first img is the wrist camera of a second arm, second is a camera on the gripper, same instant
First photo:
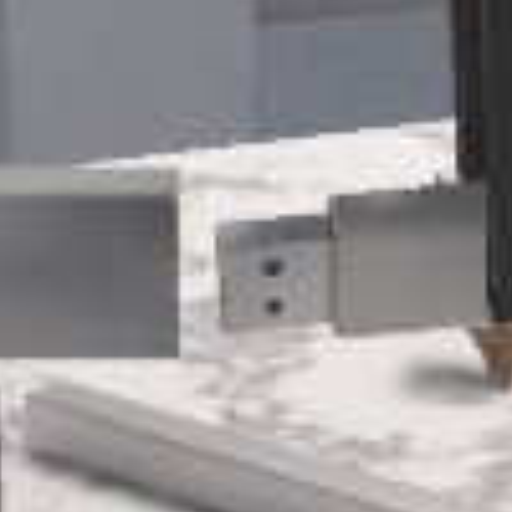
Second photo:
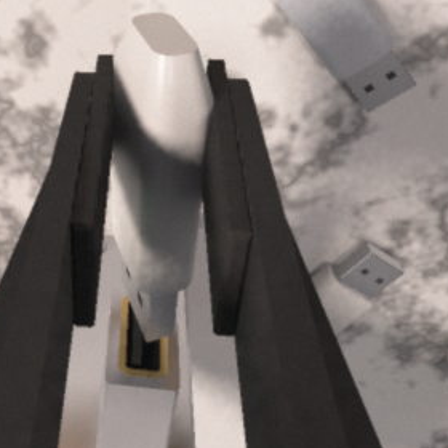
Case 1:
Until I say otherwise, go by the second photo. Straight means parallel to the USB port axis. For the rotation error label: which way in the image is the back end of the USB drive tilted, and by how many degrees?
Left, 3°
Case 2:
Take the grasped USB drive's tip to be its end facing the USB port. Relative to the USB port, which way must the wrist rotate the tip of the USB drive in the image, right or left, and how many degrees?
Left, 3 degrees
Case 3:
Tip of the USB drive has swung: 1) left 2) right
2
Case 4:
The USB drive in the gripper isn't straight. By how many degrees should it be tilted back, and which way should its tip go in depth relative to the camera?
5°, tip toward the camera
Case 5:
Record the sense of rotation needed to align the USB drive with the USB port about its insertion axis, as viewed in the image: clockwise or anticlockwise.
clockwise
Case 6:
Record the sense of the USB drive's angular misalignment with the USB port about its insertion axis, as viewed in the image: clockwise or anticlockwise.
anticlockwise
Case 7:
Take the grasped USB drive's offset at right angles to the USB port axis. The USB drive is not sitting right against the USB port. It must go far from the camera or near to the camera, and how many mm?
Near to the camera, by 1.8 mm.
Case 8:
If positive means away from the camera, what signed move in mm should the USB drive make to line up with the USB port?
-1.8 mm
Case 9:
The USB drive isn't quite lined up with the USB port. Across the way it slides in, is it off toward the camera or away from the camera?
away
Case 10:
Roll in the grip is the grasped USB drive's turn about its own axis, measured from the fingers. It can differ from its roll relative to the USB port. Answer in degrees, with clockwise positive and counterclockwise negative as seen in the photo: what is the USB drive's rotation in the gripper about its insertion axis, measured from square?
-21°
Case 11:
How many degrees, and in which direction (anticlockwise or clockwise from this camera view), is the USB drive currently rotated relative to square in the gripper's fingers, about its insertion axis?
21°, anticlockwise
